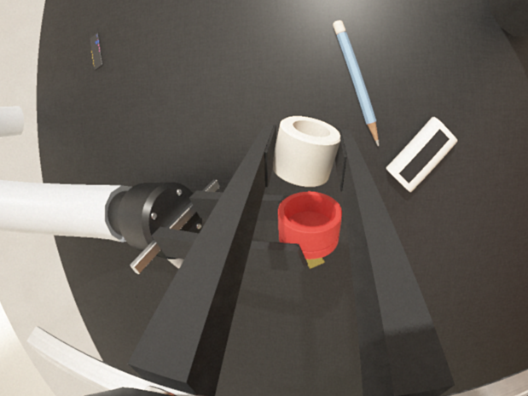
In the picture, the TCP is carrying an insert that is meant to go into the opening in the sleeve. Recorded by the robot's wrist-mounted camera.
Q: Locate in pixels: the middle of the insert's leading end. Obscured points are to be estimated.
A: (300,169)

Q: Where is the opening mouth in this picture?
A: (310,210)

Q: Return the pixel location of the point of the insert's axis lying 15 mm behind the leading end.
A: (307,143)

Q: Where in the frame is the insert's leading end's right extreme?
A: (328,175)

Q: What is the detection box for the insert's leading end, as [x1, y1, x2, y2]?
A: [272, 154, 328, 186]

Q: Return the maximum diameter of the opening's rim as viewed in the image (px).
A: 52

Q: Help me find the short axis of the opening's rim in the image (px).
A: 34

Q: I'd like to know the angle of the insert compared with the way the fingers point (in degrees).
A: 90

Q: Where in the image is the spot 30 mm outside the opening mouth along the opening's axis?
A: (312,166)

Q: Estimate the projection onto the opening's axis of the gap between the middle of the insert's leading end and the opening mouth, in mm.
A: 30.3

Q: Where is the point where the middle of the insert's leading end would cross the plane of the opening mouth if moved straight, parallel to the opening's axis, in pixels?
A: (299,214)

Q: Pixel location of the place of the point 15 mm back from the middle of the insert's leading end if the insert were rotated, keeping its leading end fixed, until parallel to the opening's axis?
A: (301,143)

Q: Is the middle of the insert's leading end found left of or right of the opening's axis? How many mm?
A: 5.9 mm left

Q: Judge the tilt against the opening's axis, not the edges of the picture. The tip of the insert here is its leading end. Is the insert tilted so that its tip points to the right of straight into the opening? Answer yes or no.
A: no

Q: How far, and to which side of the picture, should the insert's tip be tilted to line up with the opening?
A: 12° to the right

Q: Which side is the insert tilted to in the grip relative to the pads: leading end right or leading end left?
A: left

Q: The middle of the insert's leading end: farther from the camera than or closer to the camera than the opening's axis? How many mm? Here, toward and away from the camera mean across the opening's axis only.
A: 3.7 mm closer

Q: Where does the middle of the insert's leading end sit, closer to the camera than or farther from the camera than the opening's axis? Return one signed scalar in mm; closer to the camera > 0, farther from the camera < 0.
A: 3.7
